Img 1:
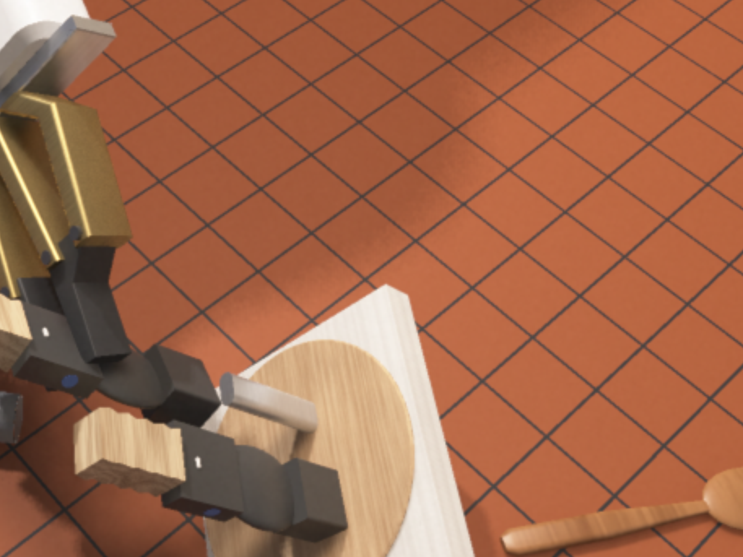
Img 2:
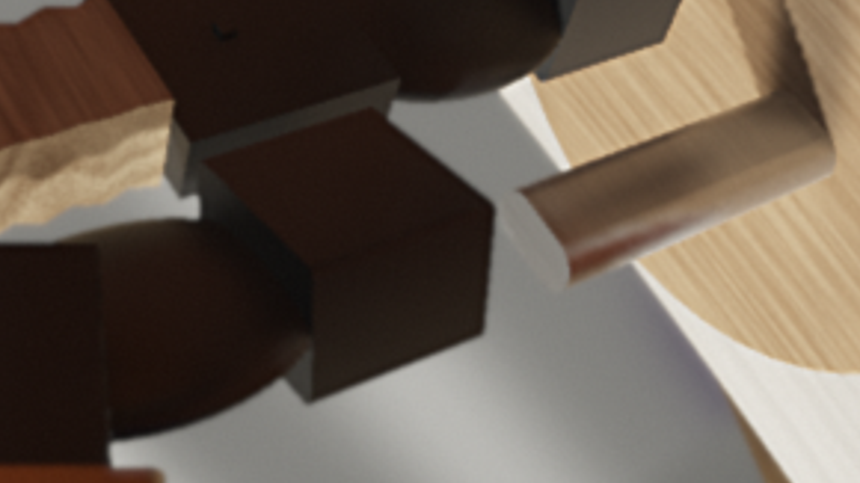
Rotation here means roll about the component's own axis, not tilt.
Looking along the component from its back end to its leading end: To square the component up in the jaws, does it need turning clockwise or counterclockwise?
Clockwise

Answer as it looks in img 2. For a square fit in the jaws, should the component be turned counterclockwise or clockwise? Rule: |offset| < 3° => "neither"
Clockwise
